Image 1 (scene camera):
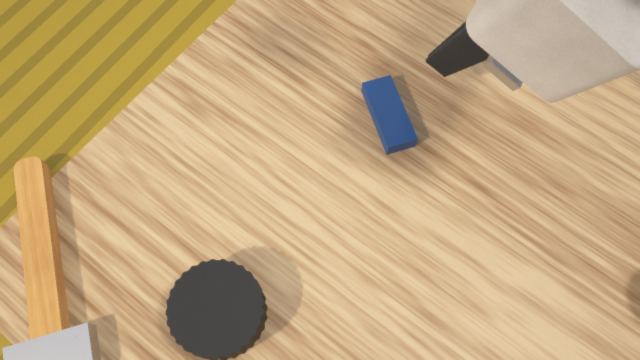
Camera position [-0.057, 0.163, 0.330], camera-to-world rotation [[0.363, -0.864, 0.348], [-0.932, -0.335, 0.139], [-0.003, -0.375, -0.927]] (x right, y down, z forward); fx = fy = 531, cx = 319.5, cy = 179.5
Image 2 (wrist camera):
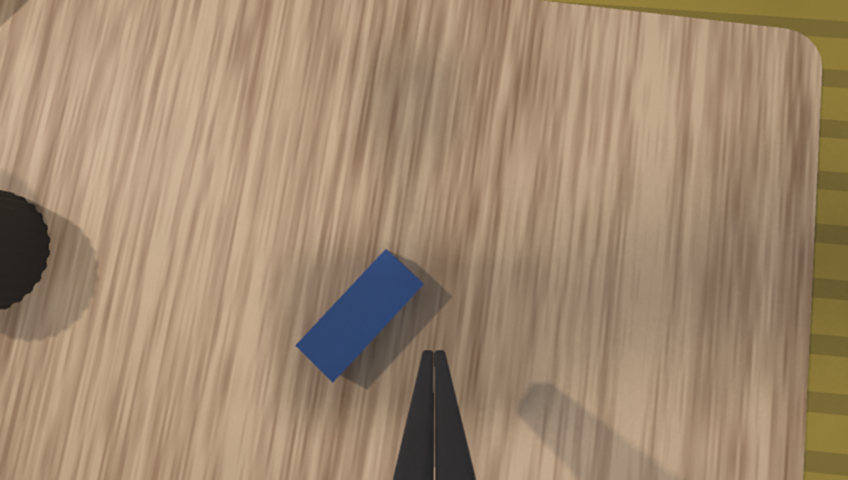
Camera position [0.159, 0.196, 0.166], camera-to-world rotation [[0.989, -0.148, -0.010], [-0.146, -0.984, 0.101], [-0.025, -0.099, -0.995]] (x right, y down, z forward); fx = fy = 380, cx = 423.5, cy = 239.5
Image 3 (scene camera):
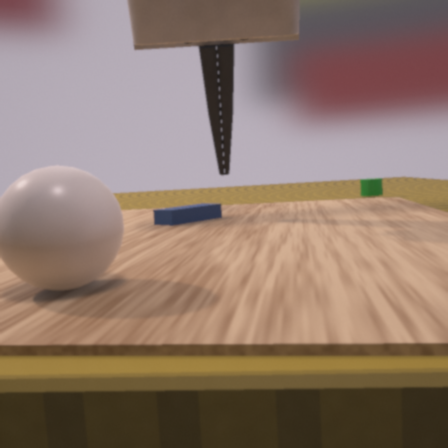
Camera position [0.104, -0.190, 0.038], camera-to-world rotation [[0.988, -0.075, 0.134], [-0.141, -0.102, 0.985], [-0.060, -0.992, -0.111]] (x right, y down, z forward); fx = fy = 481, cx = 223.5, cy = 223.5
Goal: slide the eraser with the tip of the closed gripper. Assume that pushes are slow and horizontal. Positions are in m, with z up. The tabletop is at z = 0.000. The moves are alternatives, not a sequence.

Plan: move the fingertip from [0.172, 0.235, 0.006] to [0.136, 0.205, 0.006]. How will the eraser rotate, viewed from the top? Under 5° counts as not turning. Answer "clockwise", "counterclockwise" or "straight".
counterclockwise

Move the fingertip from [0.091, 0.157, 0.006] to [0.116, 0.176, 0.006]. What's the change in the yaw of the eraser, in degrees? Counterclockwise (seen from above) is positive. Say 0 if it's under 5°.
0

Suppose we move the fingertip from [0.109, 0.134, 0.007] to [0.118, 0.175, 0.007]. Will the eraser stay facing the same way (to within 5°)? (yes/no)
no

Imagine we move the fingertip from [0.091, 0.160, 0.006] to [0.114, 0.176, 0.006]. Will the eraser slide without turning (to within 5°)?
Yes.

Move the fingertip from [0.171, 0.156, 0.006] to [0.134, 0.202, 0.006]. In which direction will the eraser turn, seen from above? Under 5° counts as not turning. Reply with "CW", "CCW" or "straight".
CCW
